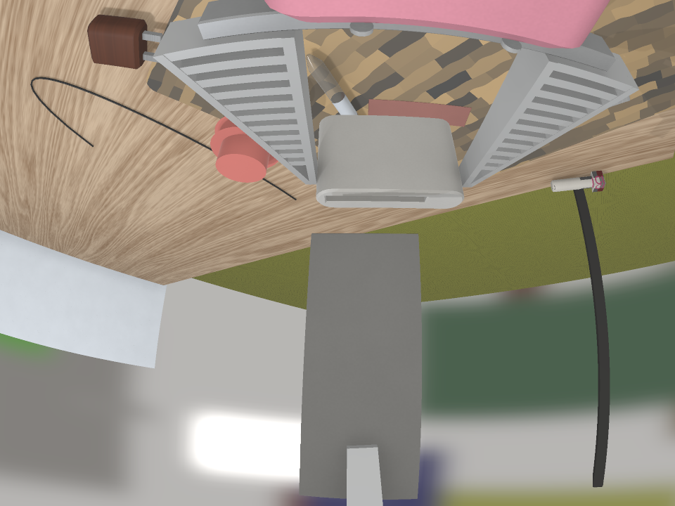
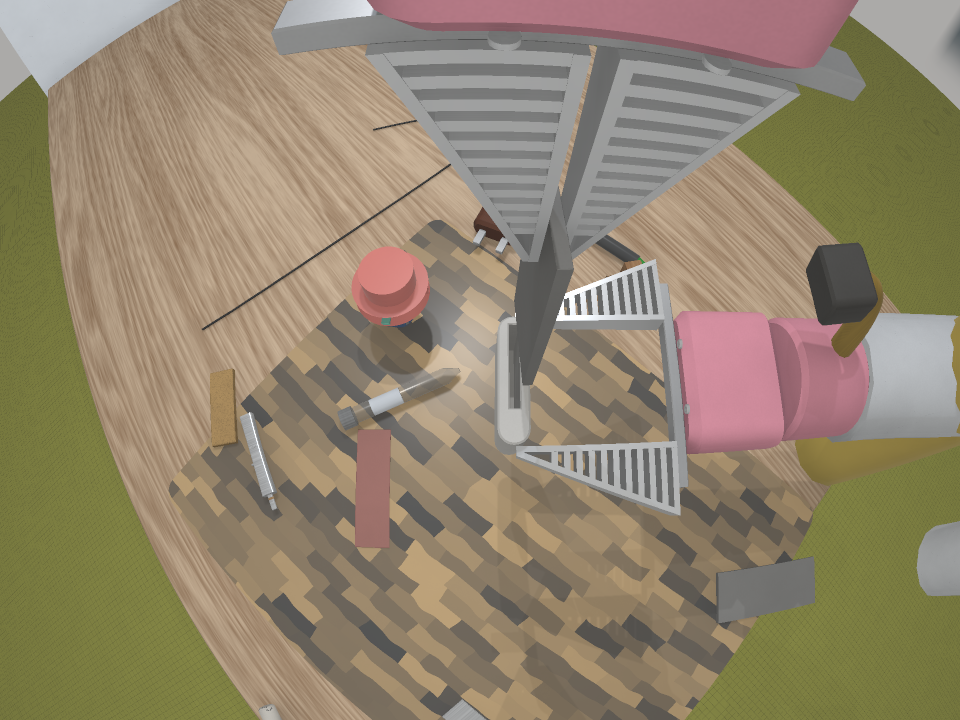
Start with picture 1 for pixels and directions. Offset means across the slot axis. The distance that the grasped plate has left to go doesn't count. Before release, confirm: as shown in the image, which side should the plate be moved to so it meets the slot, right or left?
Right
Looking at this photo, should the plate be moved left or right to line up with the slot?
It should be moved right.
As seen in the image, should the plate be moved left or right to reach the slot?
Right
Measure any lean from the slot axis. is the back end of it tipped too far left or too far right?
left
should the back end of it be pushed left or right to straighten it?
right
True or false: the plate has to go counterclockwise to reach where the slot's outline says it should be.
False.
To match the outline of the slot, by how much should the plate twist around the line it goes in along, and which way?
Clockwise, 4°.
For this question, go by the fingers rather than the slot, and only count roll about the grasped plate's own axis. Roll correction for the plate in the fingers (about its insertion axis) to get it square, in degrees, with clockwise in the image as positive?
3°
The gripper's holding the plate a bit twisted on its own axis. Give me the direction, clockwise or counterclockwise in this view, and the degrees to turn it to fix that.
Clockwise, 3°
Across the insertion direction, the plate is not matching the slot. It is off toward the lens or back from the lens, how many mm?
Toward the lens, 3.1 mm.
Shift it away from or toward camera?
Away
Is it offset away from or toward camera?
Toward
